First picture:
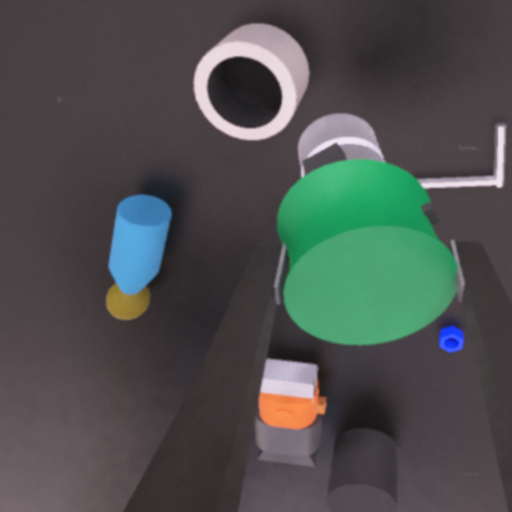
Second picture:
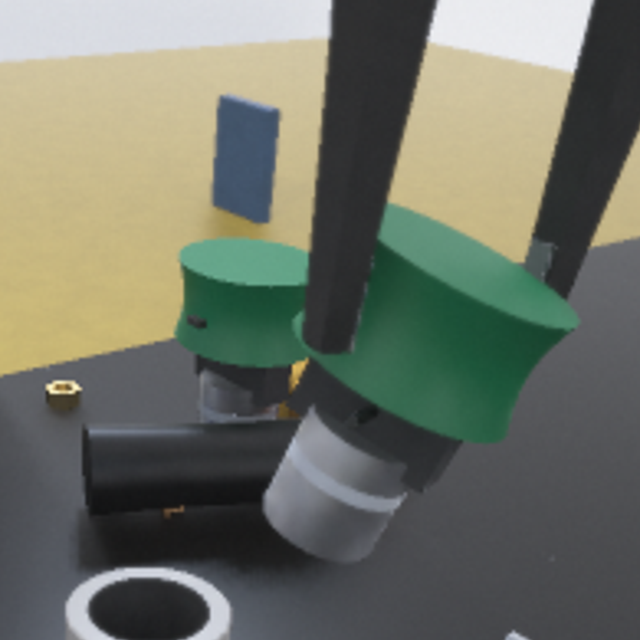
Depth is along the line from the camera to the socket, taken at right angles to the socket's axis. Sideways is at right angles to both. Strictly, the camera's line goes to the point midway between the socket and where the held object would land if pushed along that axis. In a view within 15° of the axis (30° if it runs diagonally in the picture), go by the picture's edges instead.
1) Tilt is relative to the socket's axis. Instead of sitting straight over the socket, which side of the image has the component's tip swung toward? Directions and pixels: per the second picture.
Left
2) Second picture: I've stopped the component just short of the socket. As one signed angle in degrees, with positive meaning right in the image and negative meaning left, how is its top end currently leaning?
19°
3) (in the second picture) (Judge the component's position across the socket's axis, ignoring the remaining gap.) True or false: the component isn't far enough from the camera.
False
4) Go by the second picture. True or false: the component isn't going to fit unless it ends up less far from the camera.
True
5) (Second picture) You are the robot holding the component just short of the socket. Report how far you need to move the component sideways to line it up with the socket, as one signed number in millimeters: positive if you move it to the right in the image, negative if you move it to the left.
-30.3 mm
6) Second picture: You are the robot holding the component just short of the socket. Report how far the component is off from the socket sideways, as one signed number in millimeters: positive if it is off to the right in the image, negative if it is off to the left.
+30.3 mm
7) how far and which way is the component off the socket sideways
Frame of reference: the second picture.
30.3 mm right
